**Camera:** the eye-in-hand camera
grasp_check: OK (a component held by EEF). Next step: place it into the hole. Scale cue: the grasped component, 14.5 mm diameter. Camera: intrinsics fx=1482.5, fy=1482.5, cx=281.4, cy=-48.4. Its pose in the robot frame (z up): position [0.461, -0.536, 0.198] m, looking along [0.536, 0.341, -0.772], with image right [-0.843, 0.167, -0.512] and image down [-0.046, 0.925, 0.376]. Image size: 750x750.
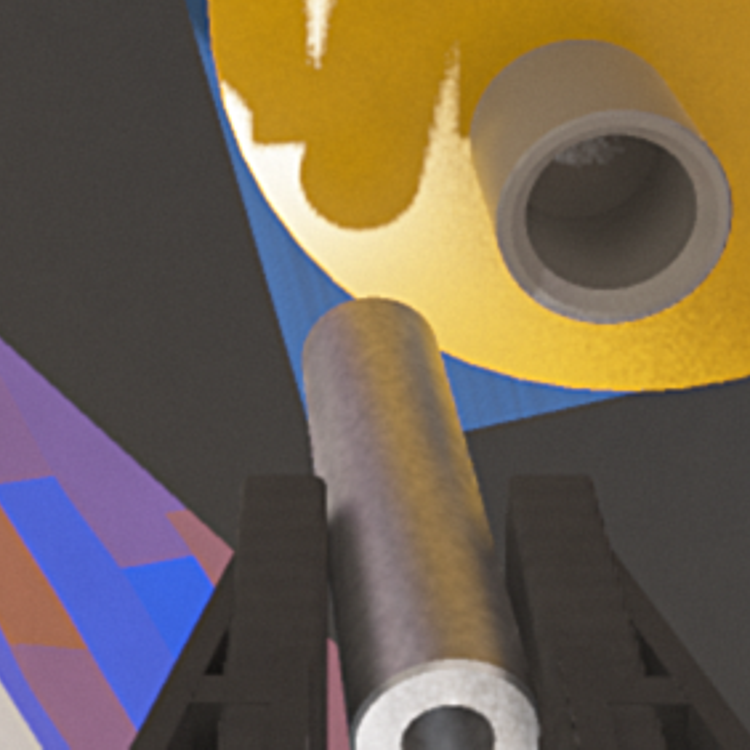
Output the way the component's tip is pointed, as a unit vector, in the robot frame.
[0.57, 0.02, -0.82]
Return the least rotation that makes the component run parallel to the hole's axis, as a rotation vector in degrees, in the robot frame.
[2, 2, 1]
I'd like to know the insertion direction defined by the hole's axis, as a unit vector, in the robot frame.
[0.54, 0.05, -0.84]
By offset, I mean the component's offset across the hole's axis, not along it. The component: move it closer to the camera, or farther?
Closer
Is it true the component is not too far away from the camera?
No
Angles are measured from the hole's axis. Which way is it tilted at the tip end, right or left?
left
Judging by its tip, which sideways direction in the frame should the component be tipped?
Right
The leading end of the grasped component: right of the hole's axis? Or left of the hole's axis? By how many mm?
left, 28.6 mm
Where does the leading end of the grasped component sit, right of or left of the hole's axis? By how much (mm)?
left, 28.6 mm
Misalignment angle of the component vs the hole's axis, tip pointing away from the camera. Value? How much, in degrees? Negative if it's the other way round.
-2.2
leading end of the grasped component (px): (370, 356)
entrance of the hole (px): (614, 221)
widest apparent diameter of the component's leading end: 137 px
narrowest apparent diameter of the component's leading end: 117 px
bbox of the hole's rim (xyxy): [528, 141, 701, 297]
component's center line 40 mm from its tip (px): (428, 645)
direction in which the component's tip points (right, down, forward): [-0.06, -0.32, 0.95]
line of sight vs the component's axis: 34.4°
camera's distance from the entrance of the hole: 16.1 cm
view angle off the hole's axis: 30.1°
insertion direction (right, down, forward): [-0.01, -0.29, 0.96]
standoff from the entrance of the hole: 2.9 mm
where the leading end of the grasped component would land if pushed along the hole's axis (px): (368, 341)
